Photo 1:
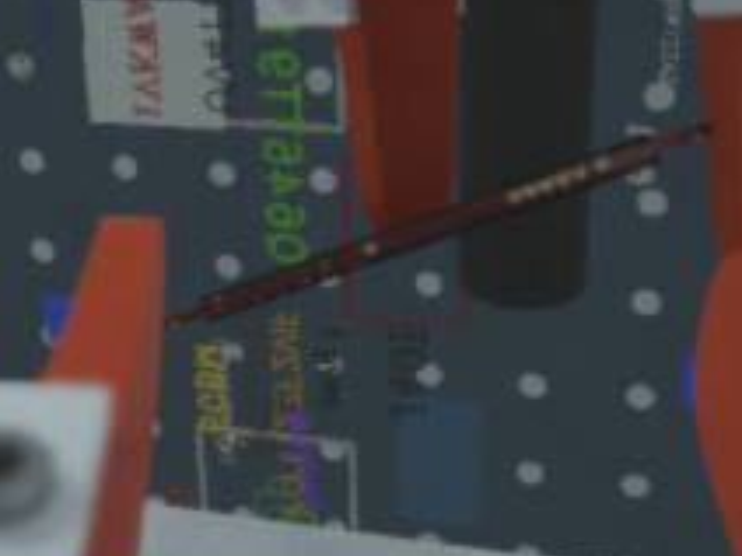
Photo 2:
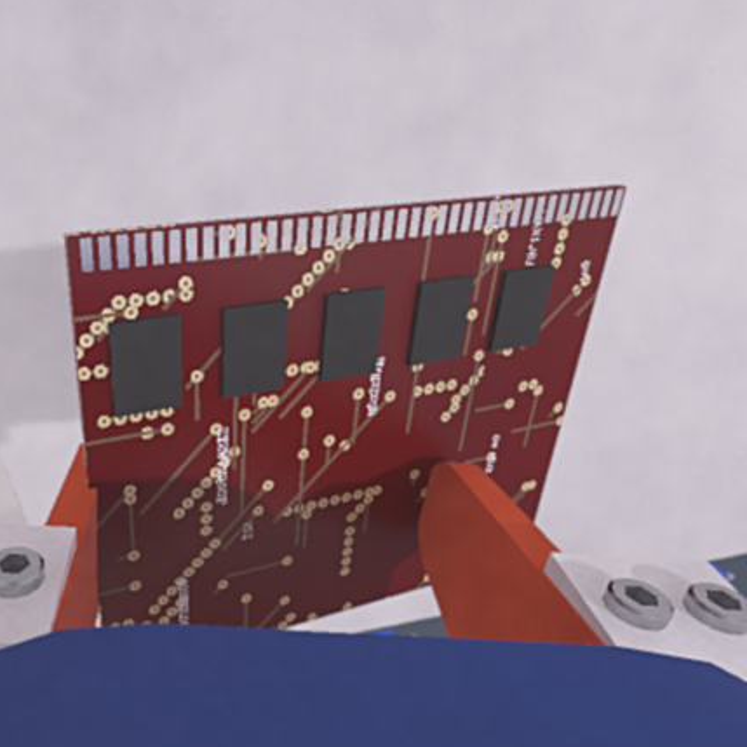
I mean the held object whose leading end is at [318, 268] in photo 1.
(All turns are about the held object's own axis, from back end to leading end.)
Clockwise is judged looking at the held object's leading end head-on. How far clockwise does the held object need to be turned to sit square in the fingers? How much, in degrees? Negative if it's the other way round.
21

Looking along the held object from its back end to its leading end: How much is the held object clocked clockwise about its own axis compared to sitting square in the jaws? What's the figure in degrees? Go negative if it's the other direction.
21

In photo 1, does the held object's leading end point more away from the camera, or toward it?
toward

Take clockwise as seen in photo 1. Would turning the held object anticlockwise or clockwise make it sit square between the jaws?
clockwise
